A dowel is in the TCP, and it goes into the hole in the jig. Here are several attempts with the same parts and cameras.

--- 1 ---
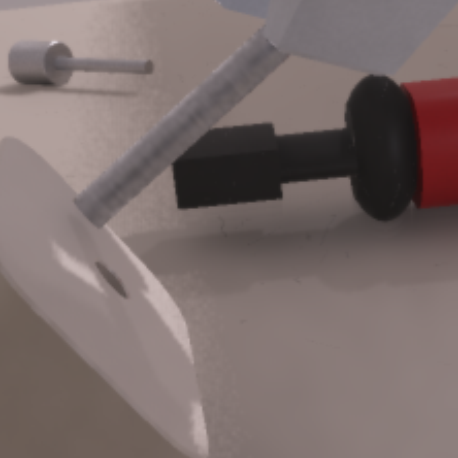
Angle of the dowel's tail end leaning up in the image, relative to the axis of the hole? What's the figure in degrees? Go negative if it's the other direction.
2.1

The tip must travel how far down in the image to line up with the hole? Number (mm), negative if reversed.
9

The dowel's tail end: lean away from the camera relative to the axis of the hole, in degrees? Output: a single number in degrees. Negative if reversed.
5.6

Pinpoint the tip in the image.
[86, 214]

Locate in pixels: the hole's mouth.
[112, 278]

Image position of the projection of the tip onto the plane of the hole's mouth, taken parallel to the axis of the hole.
[77, 221]

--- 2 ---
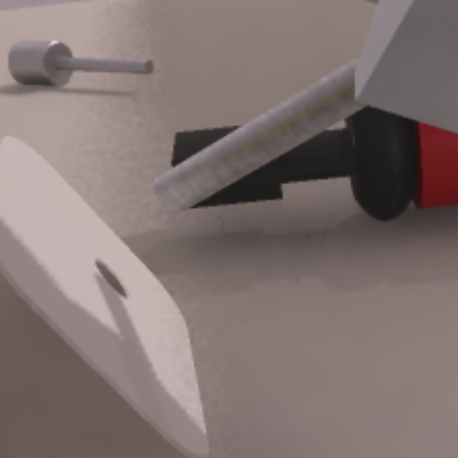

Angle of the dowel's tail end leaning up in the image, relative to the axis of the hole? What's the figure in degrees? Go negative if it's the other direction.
-8.7

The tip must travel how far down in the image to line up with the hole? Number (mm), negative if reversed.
4

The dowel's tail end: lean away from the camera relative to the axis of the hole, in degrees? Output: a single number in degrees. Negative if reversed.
-20.3

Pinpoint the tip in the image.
[167, 196]

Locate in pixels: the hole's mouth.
[112, 278]

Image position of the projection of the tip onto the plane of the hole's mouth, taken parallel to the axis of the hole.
[91, 259]

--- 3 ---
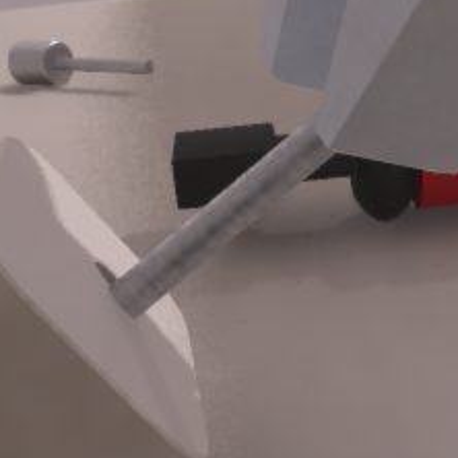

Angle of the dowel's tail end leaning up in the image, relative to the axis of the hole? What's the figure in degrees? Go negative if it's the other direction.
0.2

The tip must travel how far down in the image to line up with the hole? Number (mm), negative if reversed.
-3

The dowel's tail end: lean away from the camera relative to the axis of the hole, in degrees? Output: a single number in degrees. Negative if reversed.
2.2

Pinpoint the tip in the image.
[122, 302]

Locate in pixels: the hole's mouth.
[112, 278]

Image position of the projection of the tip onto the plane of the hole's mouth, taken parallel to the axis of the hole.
[121, 304]

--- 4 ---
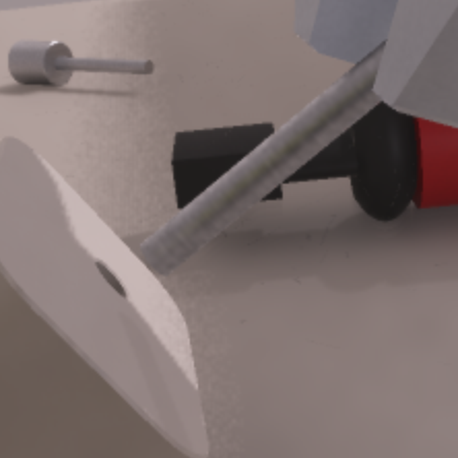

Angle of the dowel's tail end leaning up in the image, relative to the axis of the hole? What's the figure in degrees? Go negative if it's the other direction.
-0.2

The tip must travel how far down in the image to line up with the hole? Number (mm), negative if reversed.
-1

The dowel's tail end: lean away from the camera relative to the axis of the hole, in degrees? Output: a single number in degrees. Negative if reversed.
-6.6

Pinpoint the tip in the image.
[154, 259]

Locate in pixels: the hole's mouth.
[112, 278]

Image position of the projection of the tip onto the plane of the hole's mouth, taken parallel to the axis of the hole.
[117, 290]

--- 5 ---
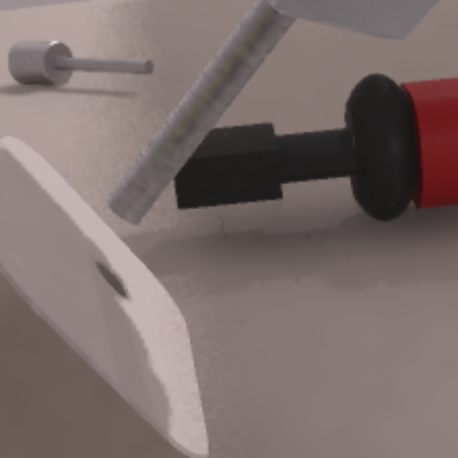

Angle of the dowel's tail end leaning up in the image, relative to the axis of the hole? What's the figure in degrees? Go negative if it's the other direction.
11.6

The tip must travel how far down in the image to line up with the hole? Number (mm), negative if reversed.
6

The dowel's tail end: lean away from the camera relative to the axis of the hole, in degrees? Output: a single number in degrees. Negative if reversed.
-7.3

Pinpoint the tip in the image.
[122, 211]

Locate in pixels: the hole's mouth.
[112, 278]

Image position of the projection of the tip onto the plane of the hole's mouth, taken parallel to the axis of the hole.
[89, 239]

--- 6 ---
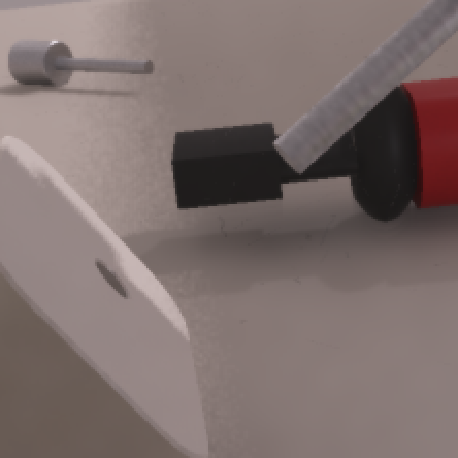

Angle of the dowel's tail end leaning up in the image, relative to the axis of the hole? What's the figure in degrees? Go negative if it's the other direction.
2.5

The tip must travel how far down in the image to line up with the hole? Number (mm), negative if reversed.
-2

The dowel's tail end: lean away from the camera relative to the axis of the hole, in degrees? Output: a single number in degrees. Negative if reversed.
10.0

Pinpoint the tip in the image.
[286, 158]

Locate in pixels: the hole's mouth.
[112, 278]

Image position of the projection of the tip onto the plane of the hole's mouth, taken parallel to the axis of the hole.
[126, 291]

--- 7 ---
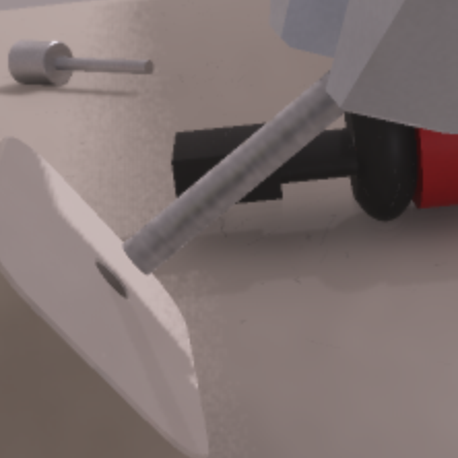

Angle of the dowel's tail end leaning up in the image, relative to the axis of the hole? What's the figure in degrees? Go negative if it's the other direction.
0.0

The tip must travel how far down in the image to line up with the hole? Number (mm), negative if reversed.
0

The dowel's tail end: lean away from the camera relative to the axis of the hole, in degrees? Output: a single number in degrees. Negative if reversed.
0.0

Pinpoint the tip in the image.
[135, 259]

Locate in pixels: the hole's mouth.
[112, 278]

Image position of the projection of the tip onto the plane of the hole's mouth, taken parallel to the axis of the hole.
[112, 278]

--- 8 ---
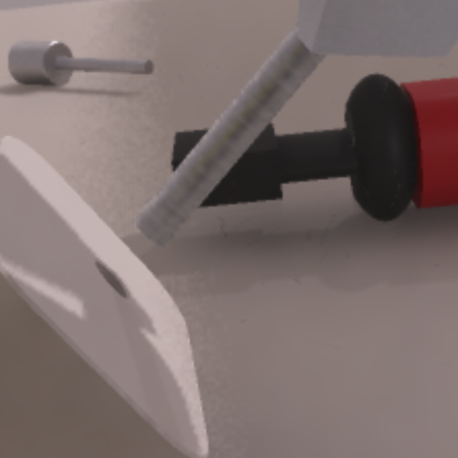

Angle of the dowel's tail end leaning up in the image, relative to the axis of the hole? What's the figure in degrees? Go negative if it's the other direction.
9.6

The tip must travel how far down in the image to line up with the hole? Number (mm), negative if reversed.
1

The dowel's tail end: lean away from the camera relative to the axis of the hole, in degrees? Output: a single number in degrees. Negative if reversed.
-6.2

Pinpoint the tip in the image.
[150, 232]

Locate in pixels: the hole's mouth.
[112, 278]

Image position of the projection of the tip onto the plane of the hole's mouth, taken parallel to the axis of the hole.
[109, 266]
